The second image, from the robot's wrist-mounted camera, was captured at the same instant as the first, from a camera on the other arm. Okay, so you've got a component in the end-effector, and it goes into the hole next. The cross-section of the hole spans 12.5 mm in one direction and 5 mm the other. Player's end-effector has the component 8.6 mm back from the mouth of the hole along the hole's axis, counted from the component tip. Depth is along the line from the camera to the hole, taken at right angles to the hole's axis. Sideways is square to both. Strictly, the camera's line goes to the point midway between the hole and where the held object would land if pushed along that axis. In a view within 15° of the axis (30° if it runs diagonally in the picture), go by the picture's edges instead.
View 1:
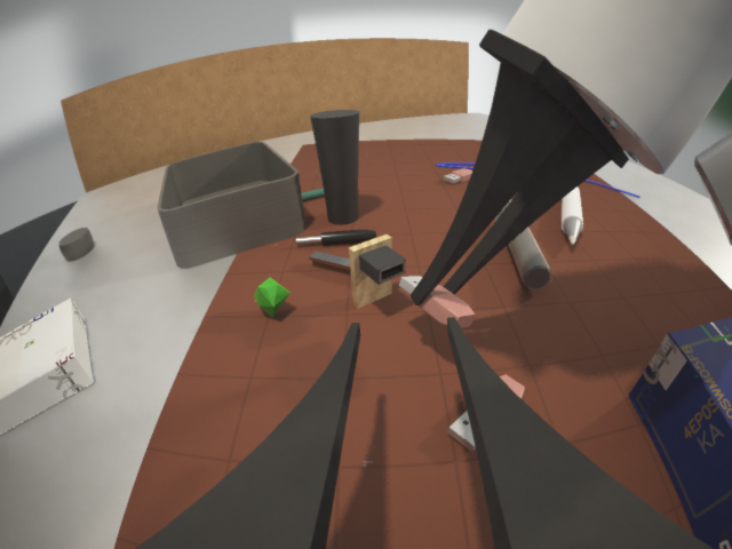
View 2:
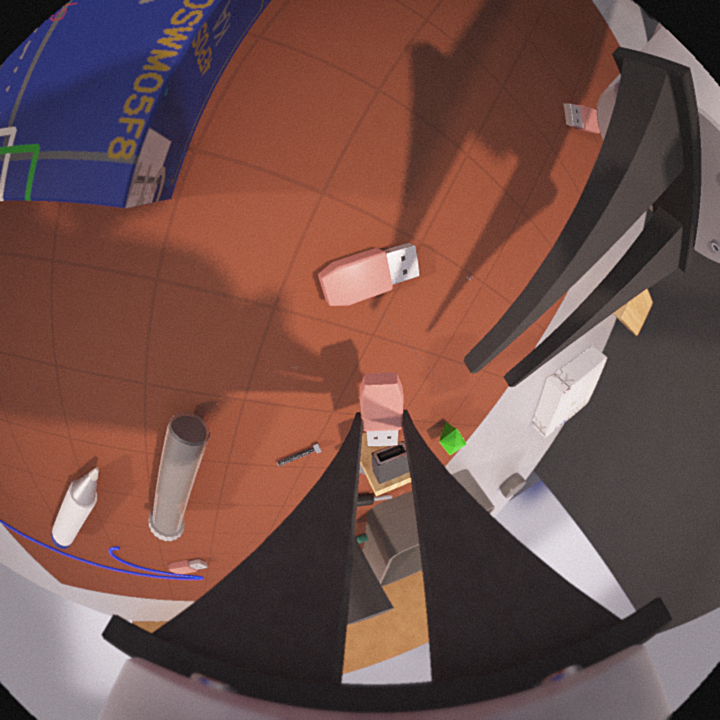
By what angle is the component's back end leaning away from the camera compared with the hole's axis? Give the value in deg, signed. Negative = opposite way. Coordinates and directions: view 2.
-1
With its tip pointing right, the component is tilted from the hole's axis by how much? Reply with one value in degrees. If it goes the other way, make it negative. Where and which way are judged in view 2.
-1
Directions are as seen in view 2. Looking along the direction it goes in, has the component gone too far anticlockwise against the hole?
No
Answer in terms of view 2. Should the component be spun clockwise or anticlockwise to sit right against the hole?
anticlockwise
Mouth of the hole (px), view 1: (392, 271)
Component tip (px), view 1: (409, 280)
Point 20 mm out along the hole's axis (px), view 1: (420, 293)
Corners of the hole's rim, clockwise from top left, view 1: (381, 271), (403, 262), (403, 271), (381, 281)
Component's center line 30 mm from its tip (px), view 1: (456, 315)
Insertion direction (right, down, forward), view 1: [-0.54, -0.46, 0.70]
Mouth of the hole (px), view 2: (391, 453)
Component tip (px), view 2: (382, 441)
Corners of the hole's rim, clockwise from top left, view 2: (375, 453), (401, 443), (406, 452), (380, 462)
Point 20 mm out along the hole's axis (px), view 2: (391, 423)
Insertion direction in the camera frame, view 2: [0.10, 0.77, 0.64]
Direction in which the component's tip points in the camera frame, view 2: [0.09, 0.75, 0.65]
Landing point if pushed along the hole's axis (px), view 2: (382, 453)
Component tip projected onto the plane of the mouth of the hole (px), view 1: (398, 271)
